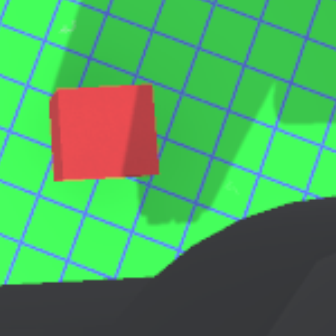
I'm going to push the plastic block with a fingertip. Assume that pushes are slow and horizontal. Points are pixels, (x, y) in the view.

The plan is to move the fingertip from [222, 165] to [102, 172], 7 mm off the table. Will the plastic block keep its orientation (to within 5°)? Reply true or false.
false
